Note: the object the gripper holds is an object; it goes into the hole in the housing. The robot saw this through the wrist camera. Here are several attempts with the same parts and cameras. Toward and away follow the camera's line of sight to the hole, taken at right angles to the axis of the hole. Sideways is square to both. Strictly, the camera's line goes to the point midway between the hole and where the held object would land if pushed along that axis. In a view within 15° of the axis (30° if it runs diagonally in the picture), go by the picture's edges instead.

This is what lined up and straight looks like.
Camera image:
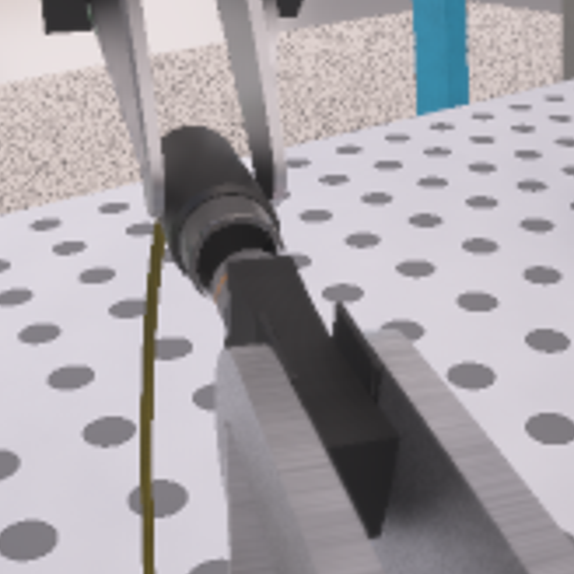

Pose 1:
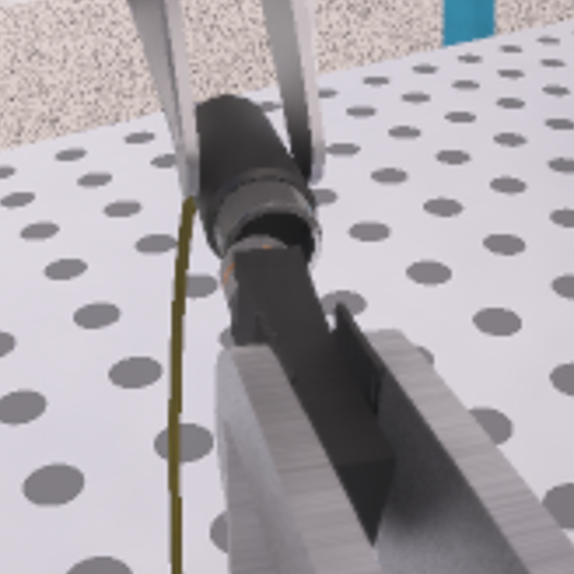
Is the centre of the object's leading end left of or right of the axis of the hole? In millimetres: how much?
Left, 3.6 mm
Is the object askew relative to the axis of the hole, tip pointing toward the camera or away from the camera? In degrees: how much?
0°
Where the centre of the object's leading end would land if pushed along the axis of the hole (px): (250, 252)

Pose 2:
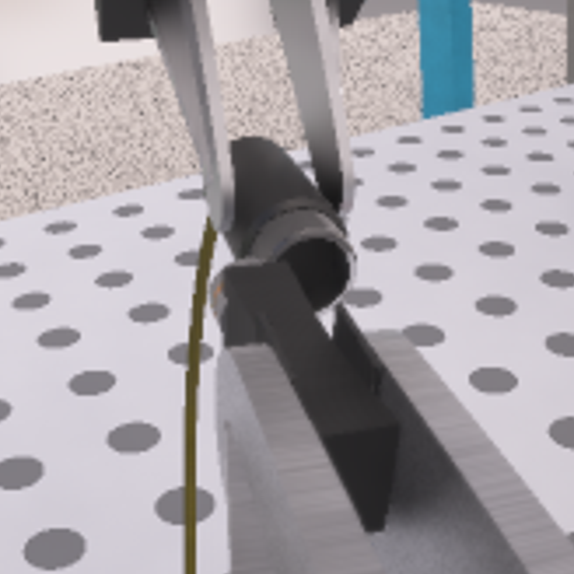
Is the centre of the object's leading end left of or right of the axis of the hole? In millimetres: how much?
Left, 10.0 mm
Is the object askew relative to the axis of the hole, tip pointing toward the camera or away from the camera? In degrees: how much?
Away, 2°
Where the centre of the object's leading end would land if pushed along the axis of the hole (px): (239, 282)

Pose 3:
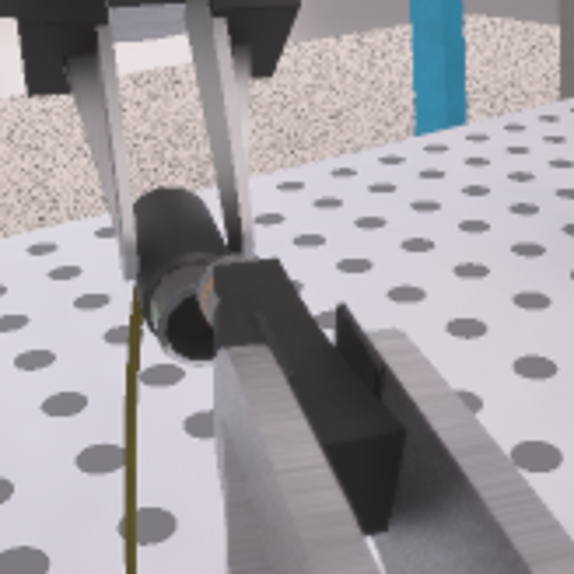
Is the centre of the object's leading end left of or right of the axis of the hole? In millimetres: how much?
Right, 6.6 mm
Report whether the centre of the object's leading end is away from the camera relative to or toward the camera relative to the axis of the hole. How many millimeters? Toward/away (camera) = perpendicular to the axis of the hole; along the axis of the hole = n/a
Toward, 10.7 mm
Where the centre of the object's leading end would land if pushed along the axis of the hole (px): (219, 258)

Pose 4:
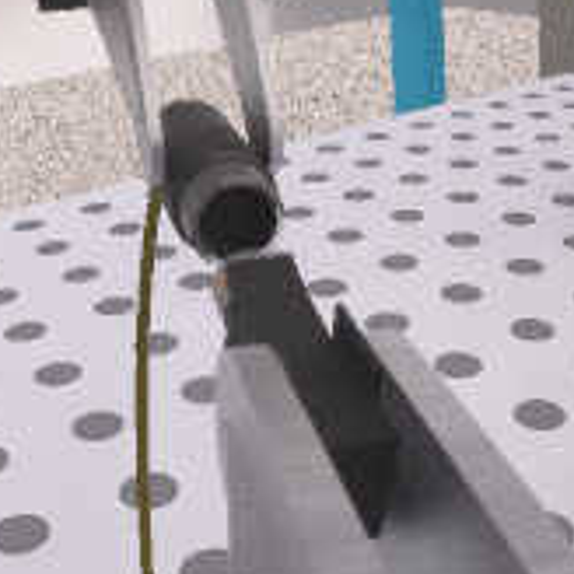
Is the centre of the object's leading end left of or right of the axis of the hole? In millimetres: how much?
Left, 0.8 mm
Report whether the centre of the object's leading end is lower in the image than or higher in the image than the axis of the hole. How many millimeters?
Lower, 4.8 mm
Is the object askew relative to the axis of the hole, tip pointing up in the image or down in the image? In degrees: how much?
Up, 1°
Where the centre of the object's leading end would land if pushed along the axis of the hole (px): (230, 252)

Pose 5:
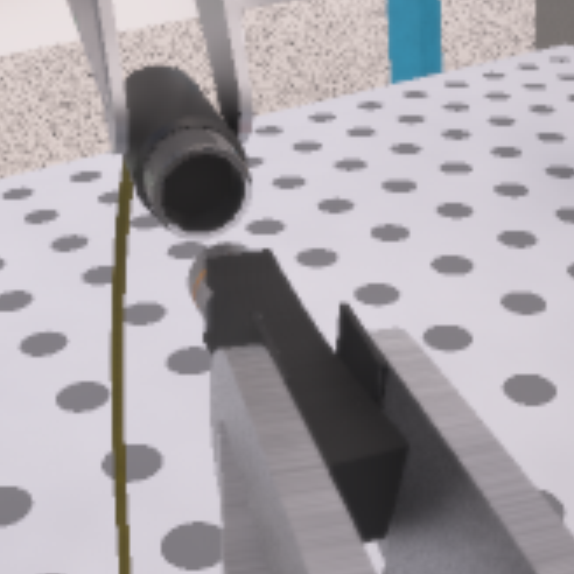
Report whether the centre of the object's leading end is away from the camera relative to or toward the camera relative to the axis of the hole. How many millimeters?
Away, 8.5 mm
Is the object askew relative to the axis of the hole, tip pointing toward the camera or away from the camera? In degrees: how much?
Toward, 4°
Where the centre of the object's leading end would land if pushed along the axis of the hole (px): (208, 246)

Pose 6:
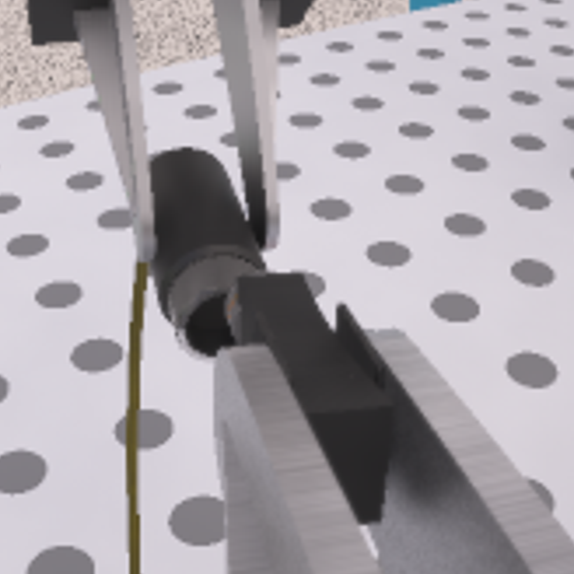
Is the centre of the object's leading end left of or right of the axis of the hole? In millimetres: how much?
Right, 6.3 mm
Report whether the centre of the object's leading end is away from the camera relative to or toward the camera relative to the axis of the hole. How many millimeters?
Toward, 3.7 mm
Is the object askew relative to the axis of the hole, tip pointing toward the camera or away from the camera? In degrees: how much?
Away, 18°
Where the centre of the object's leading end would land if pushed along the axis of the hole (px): (258, 296)

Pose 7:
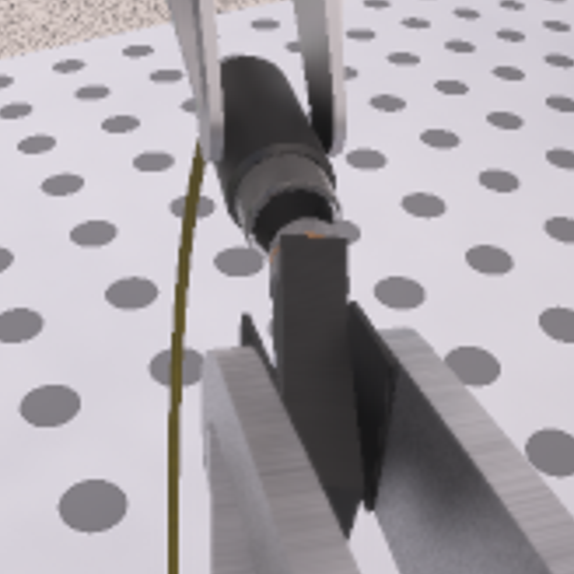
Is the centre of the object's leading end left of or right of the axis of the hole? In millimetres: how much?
Right, 0.9 mm
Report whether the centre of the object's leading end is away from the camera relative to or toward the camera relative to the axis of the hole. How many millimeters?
Toward, 1.8 mm
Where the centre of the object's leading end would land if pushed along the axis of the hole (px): (295, 213)
